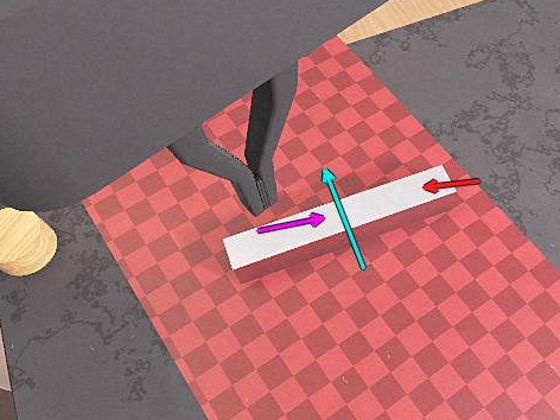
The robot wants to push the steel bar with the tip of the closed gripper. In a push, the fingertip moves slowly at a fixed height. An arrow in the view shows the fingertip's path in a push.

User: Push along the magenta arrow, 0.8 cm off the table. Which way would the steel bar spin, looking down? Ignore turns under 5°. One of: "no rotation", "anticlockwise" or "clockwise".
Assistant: no rotation
